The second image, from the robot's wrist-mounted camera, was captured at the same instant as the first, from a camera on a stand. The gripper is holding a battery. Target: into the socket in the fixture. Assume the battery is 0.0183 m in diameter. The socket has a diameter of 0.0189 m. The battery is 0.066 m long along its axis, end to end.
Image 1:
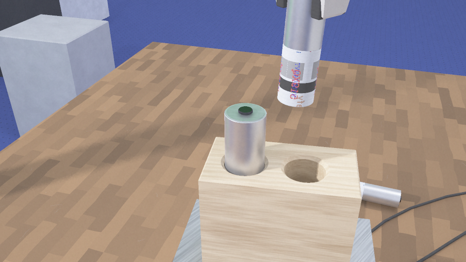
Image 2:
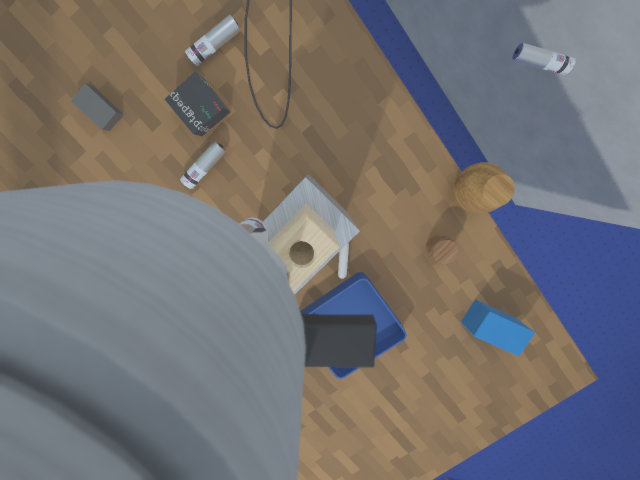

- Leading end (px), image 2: (253,230)

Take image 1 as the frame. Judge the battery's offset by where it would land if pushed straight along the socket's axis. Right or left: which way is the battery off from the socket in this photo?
It's off to the left.

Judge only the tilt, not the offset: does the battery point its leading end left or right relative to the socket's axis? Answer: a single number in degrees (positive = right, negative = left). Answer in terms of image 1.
-2

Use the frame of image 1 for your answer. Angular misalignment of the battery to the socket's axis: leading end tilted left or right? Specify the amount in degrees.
Left, 2°
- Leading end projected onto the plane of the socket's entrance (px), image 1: (293,125)
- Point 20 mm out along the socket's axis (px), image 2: (300,261)

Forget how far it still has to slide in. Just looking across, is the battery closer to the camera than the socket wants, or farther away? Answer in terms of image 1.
farther away

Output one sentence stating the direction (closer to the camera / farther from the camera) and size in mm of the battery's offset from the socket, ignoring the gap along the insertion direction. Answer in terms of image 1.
The battery is 37.5 mm farther from the camera.
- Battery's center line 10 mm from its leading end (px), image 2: (250,233)
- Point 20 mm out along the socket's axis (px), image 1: (309,129)
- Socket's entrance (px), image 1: (305,167)
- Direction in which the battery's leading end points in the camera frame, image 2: [-0.03, -0.19, 0.98]
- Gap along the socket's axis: 15.4 mm
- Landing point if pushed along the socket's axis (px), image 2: (257,226)
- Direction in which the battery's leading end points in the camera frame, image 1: [-0.04, 0.87, 0.50]
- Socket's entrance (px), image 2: (301,253)
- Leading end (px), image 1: (295,99)
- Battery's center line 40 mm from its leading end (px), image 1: (305,21)

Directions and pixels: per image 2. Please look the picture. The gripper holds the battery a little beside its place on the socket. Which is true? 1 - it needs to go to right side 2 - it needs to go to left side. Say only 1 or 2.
1

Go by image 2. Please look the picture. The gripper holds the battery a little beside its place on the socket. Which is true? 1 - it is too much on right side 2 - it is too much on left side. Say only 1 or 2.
2

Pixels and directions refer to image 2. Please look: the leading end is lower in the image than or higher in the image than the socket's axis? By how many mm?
Higher, 20.9 mm

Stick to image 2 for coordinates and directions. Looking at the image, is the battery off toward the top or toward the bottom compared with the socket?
It's off toward the top of the image.
